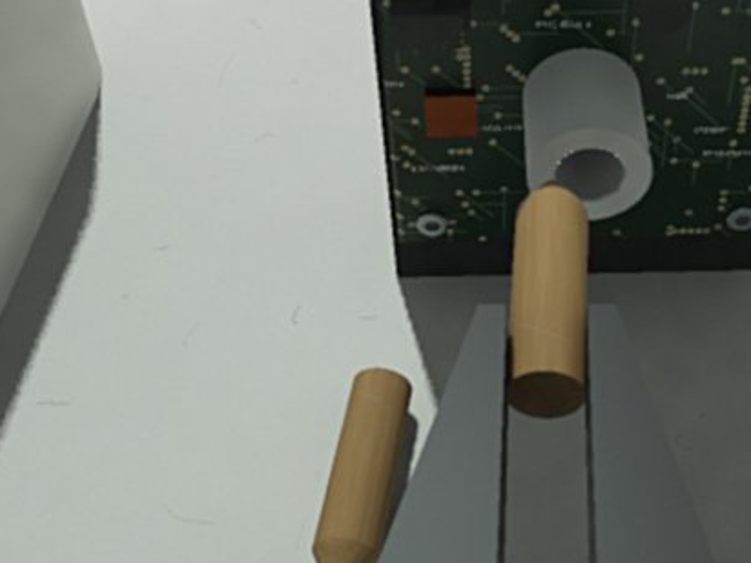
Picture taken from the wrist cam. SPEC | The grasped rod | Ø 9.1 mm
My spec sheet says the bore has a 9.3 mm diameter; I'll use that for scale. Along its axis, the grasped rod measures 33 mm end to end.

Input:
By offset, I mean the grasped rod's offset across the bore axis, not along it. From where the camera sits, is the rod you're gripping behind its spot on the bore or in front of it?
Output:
In front
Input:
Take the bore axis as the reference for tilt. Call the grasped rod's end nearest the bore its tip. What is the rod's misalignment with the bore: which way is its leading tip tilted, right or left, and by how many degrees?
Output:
Right, 4 degrees
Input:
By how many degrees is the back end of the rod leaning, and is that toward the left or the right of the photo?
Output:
4°, toward the left.
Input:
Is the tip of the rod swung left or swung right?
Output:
It's swung right.
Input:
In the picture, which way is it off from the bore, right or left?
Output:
left
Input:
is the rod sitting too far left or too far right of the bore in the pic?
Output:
too far left
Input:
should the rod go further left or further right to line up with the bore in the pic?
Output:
further right
